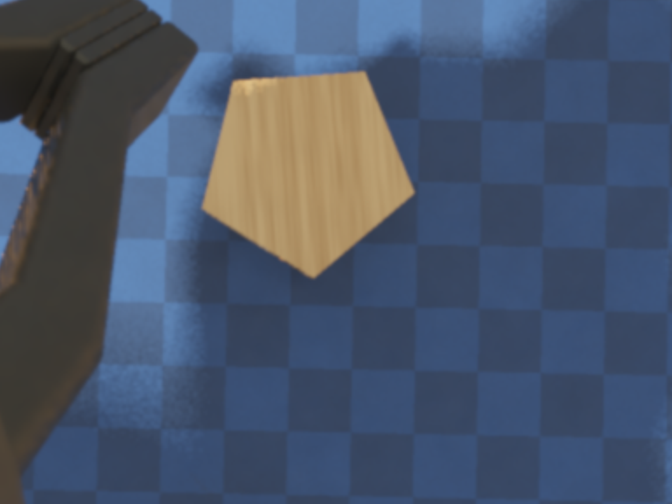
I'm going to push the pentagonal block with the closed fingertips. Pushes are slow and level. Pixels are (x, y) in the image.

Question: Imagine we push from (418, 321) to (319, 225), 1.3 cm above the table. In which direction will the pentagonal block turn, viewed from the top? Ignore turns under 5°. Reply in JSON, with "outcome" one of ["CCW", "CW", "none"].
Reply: {"outcome": "CW"}
